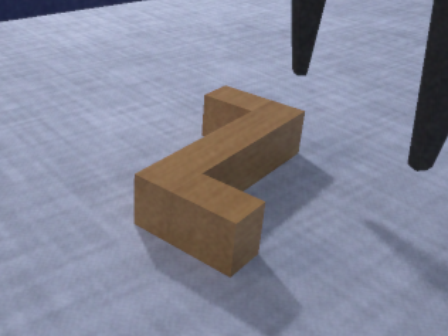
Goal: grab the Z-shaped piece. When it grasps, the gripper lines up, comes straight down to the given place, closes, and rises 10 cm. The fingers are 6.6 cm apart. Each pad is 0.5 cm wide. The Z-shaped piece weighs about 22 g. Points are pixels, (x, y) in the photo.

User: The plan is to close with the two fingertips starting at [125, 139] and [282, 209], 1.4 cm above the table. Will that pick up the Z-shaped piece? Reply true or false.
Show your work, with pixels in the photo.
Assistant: Way in: clear.
The fingers overlap it by 0.5 cm from their tips.
Width at the pads: 1.4 cm
Once gripped, the pads press on it head-on.
Weight: about 22 g
Center of mass: [227, 162], 2.0 cm horizontally from the middle of where it's gripped
The pads can hold that.
Answer: true
